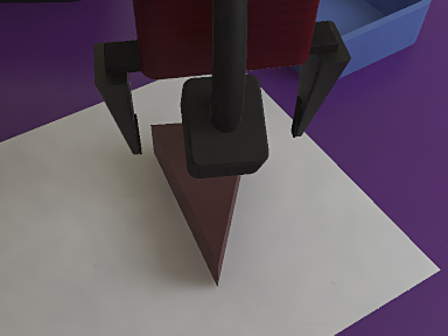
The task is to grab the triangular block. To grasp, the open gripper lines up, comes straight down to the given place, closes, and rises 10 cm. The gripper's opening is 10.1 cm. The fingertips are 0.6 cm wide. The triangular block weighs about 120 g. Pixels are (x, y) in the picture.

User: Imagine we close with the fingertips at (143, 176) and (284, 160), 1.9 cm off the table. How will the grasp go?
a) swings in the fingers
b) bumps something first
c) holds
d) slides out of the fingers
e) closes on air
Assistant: c
